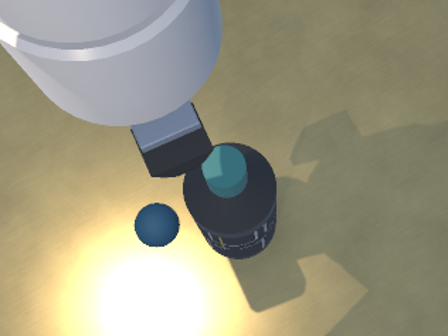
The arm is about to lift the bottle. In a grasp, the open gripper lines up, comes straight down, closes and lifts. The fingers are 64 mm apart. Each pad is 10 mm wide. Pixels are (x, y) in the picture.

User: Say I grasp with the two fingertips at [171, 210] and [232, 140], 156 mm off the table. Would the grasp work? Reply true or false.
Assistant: false
